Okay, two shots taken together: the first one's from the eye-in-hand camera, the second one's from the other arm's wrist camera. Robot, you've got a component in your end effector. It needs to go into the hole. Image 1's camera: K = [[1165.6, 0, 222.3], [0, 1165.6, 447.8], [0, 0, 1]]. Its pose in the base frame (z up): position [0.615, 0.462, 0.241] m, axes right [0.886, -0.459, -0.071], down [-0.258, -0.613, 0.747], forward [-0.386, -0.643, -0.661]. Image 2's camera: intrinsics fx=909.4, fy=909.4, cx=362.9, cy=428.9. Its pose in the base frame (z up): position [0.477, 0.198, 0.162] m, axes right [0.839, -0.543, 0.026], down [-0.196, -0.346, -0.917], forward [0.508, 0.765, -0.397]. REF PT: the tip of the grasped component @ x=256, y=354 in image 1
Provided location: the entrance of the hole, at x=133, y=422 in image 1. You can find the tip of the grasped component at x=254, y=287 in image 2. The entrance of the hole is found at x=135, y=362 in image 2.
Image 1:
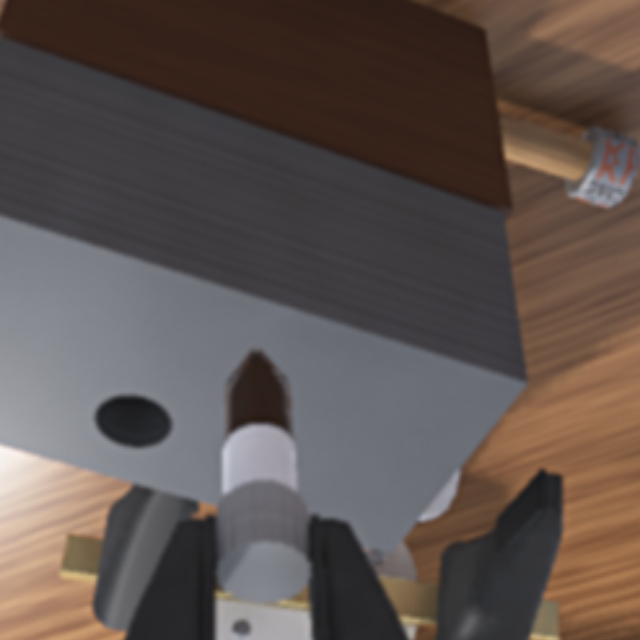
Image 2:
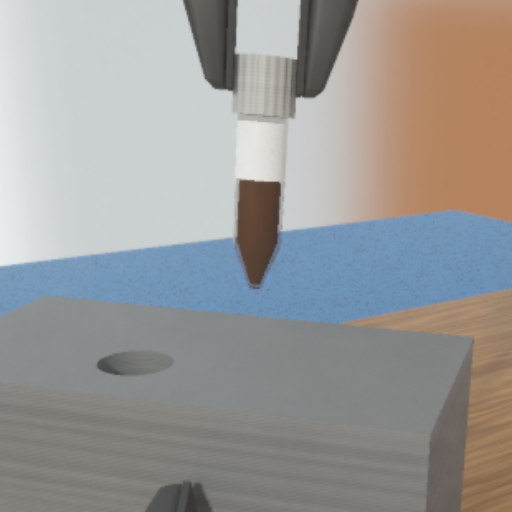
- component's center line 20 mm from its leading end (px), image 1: x=259, y=446
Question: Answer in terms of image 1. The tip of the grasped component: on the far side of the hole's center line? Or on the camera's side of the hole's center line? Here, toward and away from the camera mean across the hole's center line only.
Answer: camera's side
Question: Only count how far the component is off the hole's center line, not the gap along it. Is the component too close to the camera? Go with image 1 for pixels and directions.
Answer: Yes.
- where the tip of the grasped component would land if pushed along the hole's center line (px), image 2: x=255, y=322
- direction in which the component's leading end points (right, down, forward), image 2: [-0.09, 0.95, 0.30]
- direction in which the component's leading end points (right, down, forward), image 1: [0.00, -0.69, 0.73]
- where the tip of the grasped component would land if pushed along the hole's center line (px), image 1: x=258, y=321
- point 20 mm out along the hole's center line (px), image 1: x=118, y=514
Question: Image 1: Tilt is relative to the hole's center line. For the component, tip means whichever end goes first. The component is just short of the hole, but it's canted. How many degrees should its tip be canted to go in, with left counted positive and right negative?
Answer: -3°
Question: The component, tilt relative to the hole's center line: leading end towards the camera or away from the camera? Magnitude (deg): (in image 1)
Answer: 6° away
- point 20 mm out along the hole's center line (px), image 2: x=126, y=249
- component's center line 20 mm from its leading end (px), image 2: x=260, y=184
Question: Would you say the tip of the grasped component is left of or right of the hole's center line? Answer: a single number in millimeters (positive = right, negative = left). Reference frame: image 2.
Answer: 23
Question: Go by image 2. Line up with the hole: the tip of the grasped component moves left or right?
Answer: left
